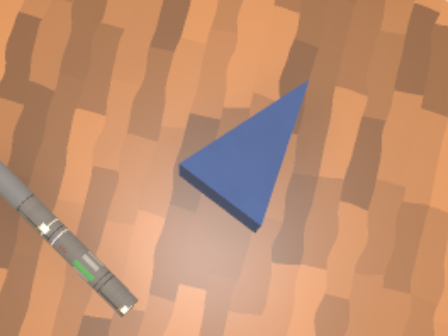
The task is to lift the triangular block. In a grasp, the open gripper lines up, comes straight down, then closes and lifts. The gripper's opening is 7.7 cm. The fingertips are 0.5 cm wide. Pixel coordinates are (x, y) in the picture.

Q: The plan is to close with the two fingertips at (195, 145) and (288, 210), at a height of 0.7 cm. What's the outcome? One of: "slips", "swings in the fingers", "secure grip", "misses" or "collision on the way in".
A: secure grip
